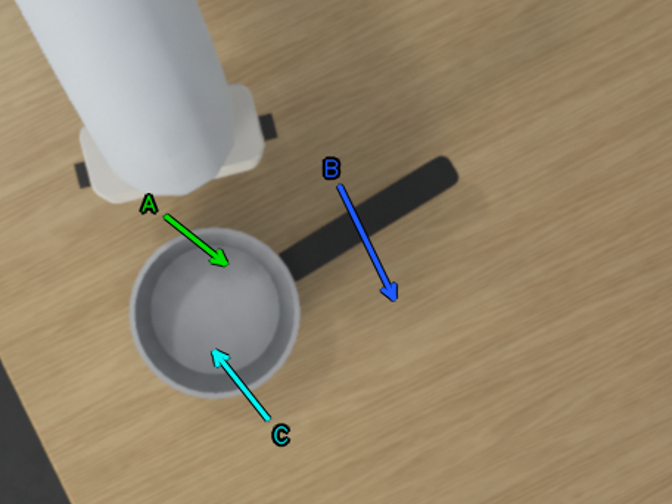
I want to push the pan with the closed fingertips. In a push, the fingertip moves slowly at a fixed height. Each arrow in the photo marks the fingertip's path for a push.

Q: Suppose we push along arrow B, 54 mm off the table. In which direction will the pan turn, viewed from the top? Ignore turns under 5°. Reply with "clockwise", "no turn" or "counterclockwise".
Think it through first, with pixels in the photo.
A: The push goes from (340, 186) to (393, 297).
In the photo, it goes mostly down.
The center of mass is at (226, 303).
The push's line passes right of the center of mass.
Pushing down, right of the center of mass, turns it clockwise.
Answer: clockwise
